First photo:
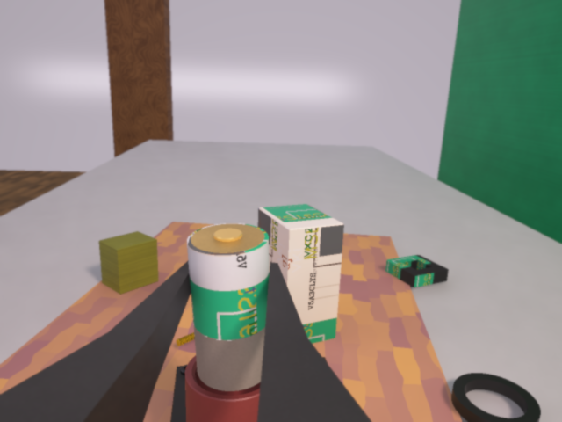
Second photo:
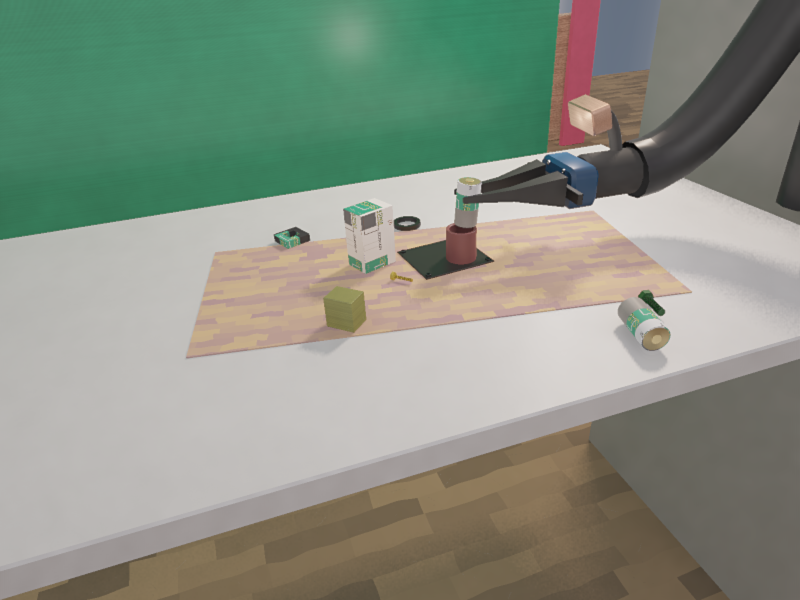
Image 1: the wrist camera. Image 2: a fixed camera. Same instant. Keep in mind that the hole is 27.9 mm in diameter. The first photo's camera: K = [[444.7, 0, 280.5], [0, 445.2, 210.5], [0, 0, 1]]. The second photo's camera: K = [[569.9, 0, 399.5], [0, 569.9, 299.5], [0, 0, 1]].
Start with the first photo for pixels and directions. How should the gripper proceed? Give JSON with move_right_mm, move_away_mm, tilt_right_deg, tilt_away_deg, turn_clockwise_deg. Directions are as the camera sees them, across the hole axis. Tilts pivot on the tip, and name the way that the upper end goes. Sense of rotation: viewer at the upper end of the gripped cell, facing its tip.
{"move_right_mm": -0.4, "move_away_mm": 5.4, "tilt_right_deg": 3, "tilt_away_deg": 4, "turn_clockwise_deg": 0}
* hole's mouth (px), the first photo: (233, 368)
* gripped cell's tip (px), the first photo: (234, 366)
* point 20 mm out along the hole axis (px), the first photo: (233, 320)
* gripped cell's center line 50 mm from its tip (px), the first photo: (228, 236)
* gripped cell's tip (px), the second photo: (465, 223)
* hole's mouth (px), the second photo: (461, 227)
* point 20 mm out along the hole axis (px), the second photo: (461, 211)
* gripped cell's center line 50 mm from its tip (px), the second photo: (469, 180)
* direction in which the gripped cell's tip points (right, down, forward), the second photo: [-0.03, 0.85, 0.53]
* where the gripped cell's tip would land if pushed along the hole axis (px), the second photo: (465, 226)
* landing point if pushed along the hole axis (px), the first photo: (234, 377)
